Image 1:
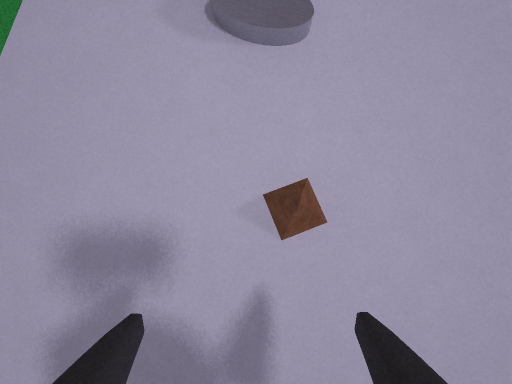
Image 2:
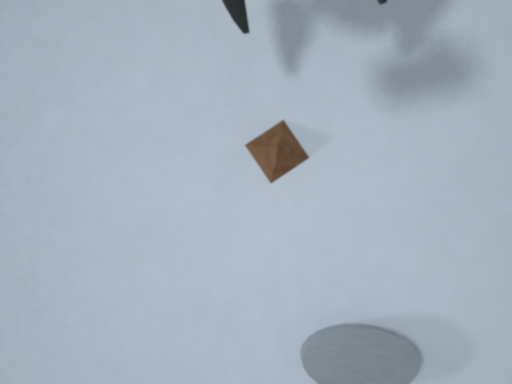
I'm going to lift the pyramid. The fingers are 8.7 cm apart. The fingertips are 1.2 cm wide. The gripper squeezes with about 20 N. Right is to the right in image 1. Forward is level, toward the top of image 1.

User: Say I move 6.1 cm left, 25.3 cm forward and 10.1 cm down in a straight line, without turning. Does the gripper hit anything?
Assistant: Yes
